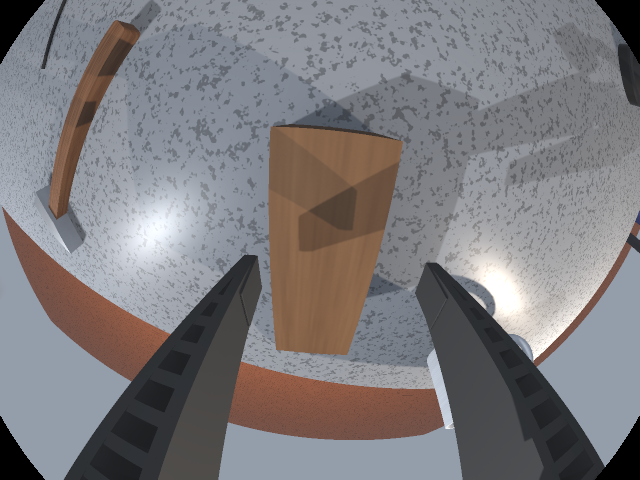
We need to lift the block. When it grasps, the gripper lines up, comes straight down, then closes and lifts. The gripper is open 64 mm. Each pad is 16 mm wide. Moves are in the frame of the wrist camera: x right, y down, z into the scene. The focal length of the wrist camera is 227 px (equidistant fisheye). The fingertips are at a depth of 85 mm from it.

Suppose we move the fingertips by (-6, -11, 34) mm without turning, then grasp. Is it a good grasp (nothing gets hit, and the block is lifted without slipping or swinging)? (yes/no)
yes

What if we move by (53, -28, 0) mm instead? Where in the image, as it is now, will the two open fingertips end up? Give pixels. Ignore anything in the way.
(395, 201) and (508, 215)

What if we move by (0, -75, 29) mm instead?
(278, 127) and (392, 135)

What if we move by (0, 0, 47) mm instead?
(280, 261) and (387, 265)

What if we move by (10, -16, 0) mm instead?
(284, 230) and (441, 238)
